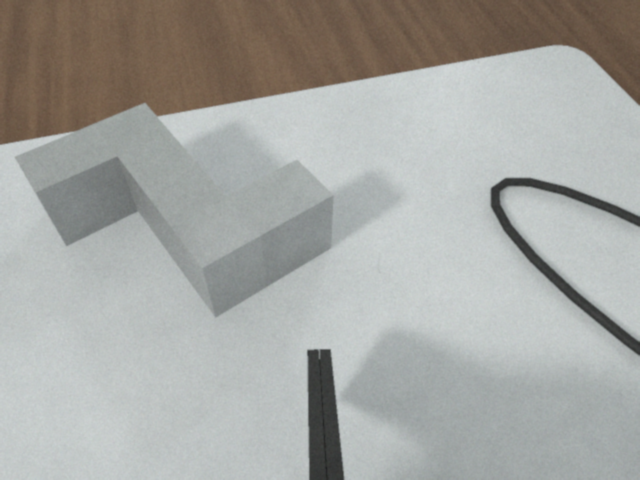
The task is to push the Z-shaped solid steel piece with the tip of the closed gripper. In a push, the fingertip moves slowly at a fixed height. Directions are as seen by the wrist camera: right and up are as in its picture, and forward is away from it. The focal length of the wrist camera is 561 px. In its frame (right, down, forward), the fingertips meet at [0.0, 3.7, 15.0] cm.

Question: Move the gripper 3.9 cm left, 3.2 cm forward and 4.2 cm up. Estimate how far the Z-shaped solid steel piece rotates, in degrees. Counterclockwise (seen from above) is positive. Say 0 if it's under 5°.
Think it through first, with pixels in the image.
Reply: The push goes from [319, 379] to [198, 224].
In the image, it goes mostly up.
The center of mass is at [178, 204].
The push's line passes through the center of mass.
Pushing up, through the center of mass, slides it with almost no turn.
Answer: 0
